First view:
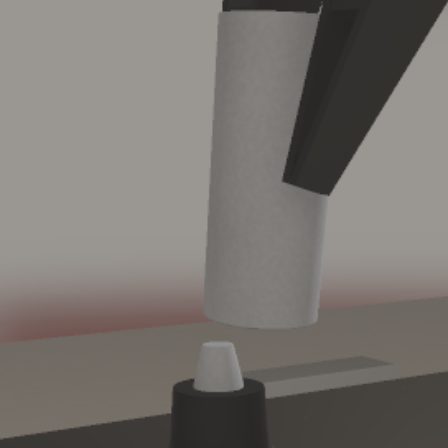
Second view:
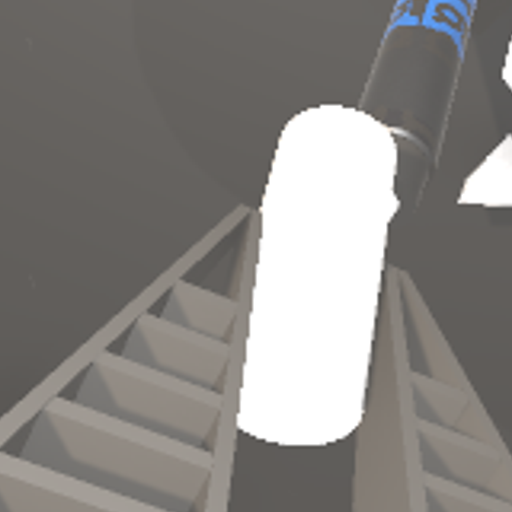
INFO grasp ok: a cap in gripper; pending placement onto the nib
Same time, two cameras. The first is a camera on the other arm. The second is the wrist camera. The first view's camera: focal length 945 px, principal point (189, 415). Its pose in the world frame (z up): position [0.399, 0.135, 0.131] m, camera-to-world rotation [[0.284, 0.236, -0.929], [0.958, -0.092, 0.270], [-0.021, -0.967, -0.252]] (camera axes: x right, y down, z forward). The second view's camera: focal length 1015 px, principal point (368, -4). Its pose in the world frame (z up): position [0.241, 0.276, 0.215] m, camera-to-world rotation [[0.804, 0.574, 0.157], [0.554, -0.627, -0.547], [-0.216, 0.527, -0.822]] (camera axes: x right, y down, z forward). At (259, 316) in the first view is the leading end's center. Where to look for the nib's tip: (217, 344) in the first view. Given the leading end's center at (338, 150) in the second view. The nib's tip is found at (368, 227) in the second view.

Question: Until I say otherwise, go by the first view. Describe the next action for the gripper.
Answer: Tilt the cap's tail end 4° left and 4° away from the camera, pivoting on its leading end. Move the cap 5.7 mm left and 14.8 mm towards the camera. Then slide it straight on.
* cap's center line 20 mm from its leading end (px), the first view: (270, 173)
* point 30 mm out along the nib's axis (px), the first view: (214, 99)
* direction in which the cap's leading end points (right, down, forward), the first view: [-0.05, 0.94, 0.33]
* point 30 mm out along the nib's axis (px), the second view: (316, 399)
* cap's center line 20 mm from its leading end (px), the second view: (315, 259)
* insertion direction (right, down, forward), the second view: [0.22, -0.53, 0.82]
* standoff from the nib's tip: 1.2 mm
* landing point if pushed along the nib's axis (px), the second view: (340, 144)
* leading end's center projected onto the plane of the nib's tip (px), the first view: (259, 325)

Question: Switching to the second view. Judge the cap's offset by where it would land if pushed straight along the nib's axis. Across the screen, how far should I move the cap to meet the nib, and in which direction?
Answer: 7.6 mm to the right
